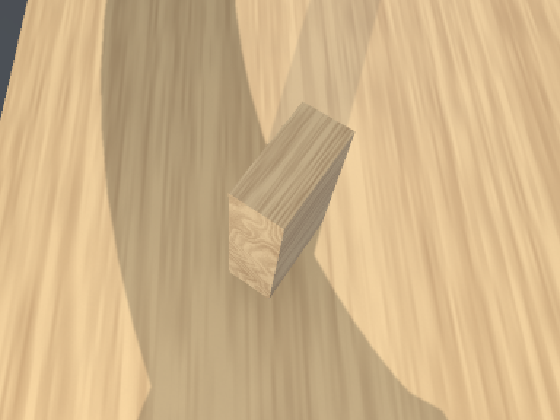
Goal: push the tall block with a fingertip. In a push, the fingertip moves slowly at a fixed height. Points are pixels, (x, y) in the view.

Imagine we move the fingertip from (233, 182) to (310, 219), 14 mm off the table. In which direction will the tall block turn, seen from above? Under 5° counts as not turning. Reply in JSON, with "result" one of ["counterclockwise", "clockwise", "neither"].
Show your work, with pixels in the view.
In the view, it goes mostly right.
The center of mass is at (284, 210). Projected to the push's height, it's at (279, 234).
The push's line passes above the center of mass.
Pushing right, above the center of mass, turns it clockwise.
Answer: {"result": "clockwise"}
